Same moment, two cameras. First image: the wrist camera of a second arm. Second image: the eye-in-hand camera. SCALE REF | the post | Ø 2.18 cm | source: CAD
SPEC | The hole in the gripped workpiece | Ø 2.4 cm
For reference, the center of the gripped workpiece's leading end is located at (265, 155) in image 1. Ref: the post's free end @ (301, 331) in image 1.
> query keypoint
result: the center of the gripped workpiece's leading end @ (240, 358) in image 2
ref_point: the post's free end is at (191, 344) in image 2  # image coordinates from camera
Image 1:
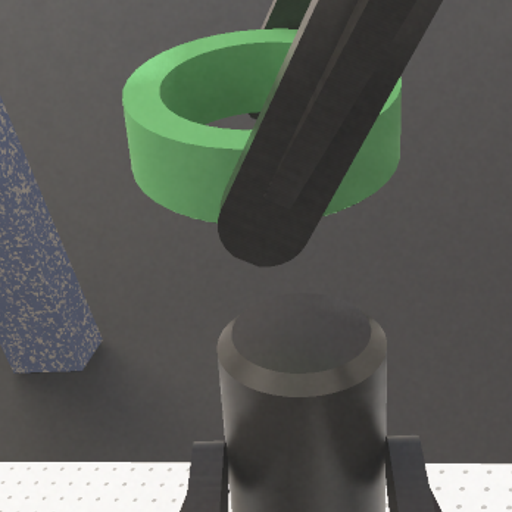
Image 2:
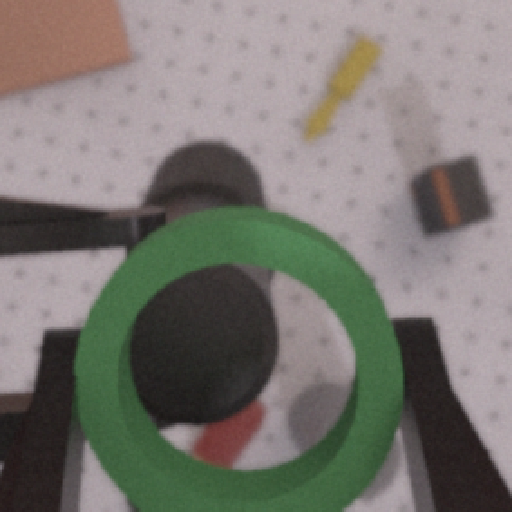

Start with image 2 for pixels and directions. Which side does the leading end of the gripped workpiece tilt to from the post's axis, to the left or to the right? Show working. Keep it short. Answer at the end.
Leading end at (240, 358)
10 mm back along its center line: (236, 384)
If it were straight, that would be at (242, 383)
The difference has a component of 5.6 px to the left
At about 10.14 px/mm, that's 5.6 / 10.14 = 0.6 mm
Its tail end leans asin(0.6 / 10) = 3° that way, so its leading end points to the right
Answer: Right
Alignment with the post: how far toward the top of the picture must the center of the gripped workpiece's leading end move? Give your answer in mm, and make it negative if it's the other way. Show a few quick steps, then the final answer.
Leading end at (240, 358), post at (191, 344)
Gap along the axis ≈ 22.1 mm
Pushed straight on, it lands at (238, 313)
Its miss has a component of 31.8 px toward the top of the picture
Scale that way ≈ 8.03 px/mm
Offset = 31.8 / 8.03 = 4.0 mm
Answer: -4.0
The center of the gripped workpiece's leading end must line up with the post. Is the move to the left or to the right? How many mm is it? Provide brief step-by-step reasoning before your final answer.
Leading end at (240, 358), post at (191, 344)
Gap along the axis ≈ 22.1 mm
Pushed straight on, it lands at (238, 313)
Its miss has a component of 46.5 px to the right
Scale that way ≈ 8.11 px/mm
Offset = 46.5 / 8.11 = 5.7 mm
Answer: Left, 5.7 mm
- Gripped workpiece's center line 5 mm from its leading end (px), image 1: (263, 118)
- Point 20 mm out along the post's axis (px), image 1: (295, 191)
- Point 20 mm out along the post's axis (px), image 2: (187, 389)
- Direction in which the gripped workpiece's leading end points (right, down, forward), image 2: [0.12, -0.04, 0.99]
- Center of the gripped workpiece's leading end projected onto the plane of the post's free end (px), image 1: (273, 305)
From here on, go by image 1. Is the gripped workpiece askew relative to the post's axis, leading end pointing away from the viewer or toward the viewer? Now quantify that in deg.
Away, 3 degrees
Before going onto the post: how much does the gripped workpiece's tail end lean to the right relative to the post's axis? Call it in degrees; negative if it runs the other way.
0
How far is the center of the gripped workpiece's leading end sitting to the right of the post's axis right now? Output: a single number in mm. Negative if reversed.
-3.4
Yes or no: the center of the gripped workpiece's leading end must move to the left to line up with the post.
No
